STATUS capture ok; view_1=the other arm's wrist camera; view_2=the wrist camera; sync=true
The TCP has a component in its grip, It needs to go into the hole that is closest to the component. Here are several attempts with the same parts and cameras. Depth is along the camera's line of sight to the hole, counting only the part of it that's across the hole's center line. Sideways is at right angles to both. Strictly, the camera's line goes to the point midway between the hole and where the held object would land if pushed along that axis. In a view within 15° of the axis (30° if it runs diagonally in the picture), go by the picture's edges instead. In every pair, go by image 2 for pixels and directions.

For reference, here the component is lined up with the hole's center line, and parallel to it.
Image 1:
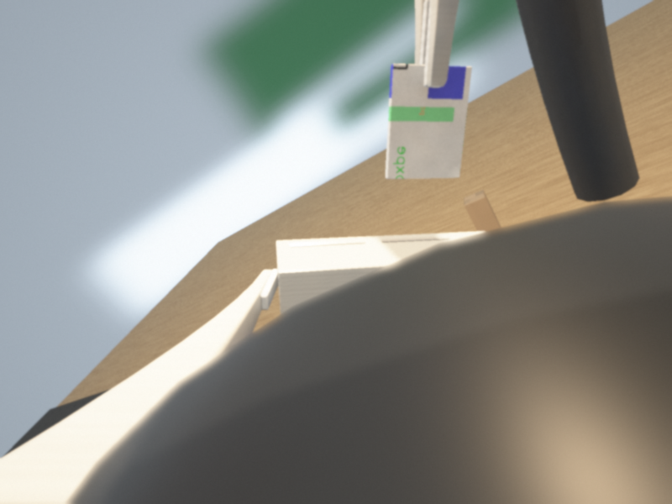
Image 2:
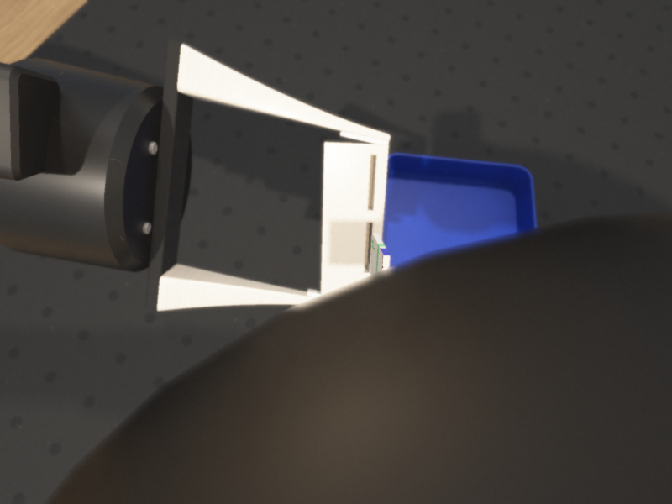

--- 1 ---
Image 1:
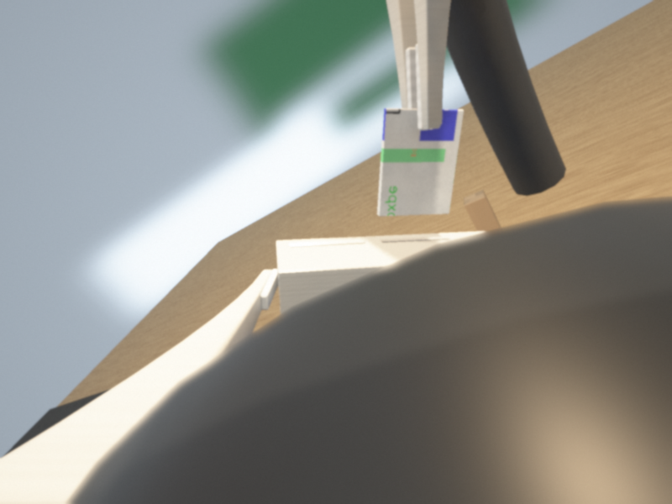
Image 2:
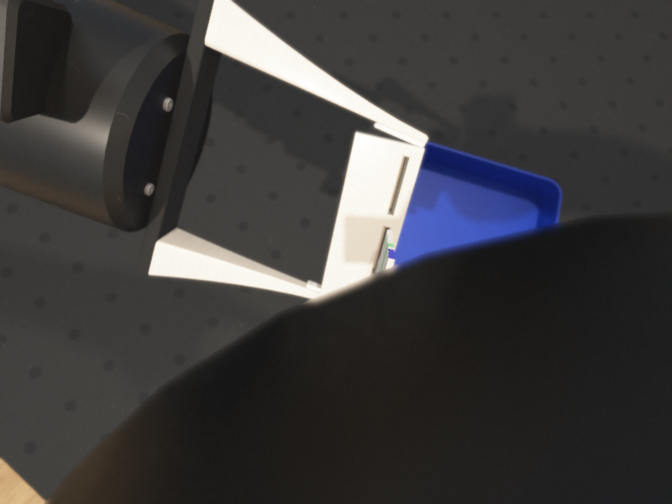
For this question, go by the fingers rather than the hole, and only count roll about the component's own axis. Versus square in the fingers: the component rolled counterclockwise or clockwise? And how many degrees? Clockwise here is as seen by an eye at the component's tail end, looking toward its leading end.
clockwise, 9.7°
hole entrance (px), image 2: [379, 254]
